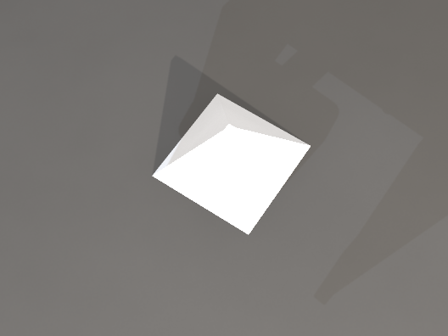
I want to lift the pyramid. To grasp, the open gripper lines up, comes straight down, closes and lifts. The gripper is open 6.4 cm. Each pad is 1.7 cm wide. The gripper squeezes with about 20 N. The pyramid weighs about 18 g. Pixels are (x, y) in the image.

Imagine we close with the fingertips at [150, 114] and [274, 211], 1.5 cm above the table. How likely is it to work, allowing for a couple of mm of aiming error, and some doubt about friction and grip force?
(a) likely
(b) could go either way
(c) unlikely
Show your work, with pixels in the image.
Way in: clear.
The fingers overlap it by 0.9 cm from their tips.
They meet a corner or a slope.
That's too steep for friction to hold.
Answer: c
